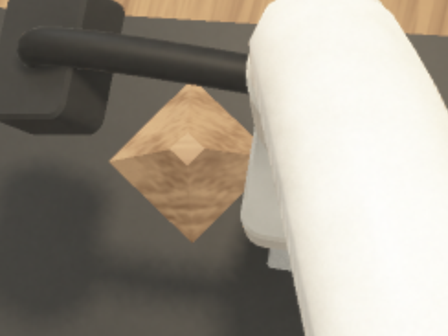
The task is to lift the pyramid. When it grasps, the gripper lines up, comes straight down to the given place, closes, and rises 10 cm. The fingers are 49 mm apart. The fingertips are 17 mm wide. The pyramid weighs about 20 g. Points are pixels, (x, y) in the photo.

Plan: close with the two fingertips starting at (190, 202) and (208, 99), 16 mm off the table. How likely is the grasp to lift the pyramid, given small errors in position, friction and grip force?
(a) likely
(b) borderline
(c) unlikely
c
